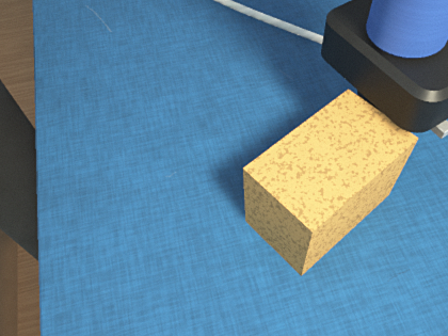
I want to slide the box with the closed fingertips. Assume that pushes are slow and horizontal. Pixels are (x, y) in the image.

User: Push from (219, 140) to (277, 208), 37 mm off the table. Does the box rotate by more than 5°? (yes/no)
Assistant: yes
